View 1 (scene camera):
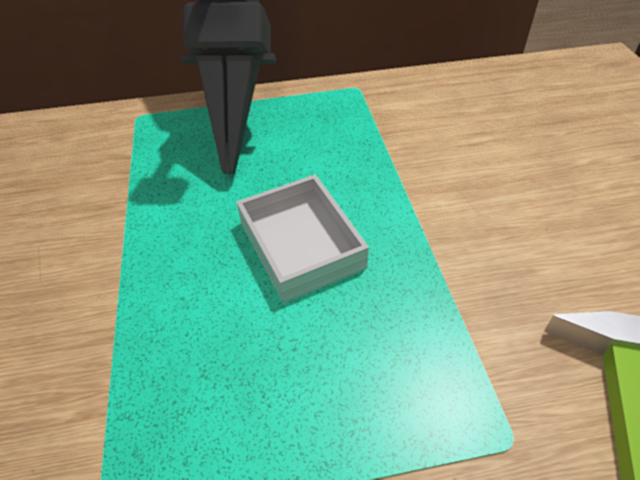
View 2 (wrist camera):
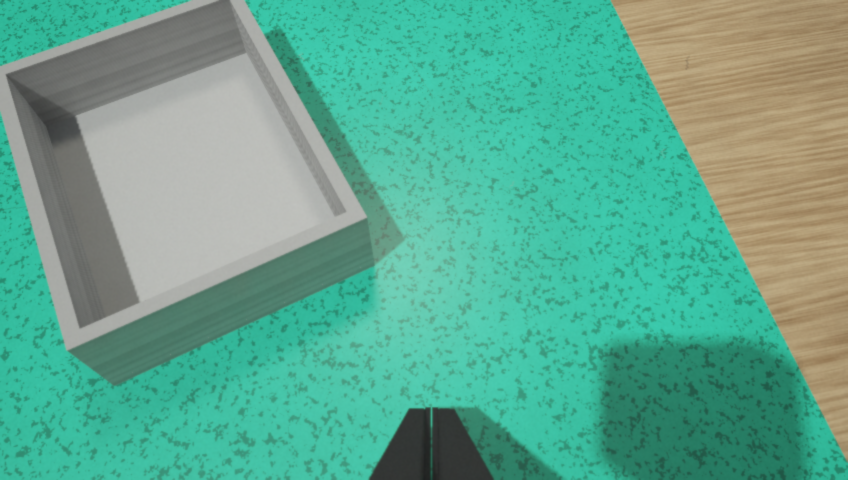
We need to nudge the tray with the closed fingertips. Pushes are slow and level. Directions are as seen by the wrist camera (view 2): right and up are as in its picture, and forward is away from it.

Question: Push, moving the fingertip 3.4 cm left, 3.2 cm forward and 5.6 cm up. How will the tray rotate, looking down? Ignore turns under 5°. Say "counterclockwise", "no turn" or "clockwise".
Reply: counterclockwise

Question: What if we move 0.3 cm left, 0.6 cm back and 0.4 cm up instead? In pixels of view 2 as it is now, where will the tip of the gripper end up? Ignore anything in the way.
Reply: (418, 419)

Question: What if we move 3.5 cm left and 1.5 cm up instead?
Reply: (283, 363)

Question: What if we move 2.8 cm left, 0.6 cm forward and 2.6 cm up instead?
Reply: (317, 315)

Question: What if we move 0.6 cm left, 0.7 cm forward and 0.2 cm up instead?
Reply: (406, 413)
